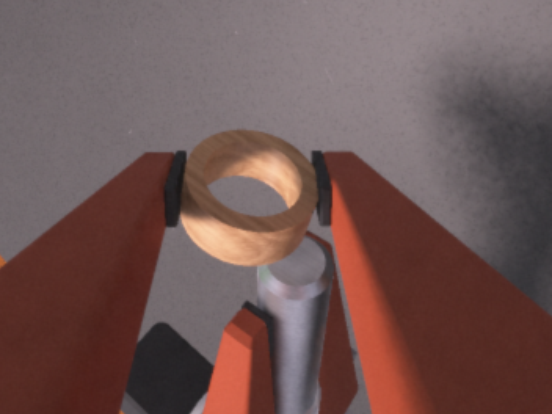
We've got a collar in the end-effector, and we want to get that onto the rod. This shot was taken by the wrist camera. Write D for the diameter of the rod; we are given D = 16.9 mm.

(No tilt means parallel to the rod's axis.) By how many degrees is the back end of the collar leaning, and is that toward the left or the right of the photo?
10.6°, toward the right.

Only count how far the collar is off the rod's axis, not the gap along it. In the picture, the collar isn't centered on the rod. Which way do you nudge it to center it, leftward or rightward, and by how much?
Rightward, 10.8 mm

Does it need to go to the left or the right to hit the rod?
right

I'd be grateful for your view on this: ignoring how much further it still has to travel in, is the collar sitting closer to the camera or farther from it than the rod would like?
closer
